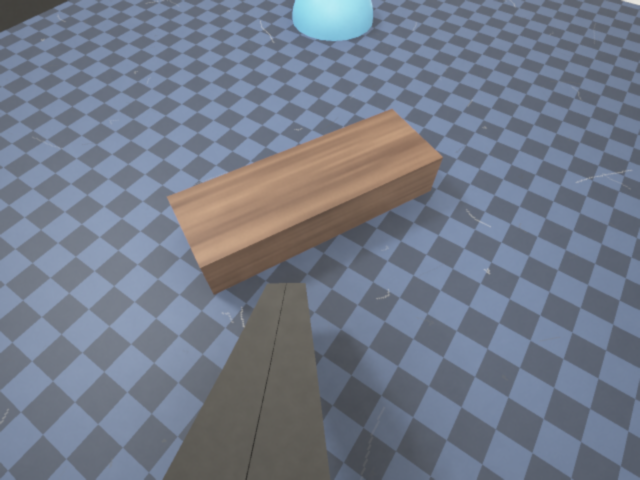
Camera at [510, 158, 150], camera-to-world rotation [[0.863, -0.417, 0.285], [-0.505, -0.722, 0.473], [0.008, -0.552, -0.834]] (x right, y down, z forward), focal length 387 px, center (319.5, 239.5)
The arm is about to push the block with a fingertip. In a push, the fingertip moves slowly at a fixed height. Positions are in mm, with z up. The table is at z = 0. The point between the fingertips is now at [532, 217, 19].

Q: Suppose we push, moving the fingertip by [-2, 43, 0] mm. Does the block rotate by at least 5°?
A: Yes.
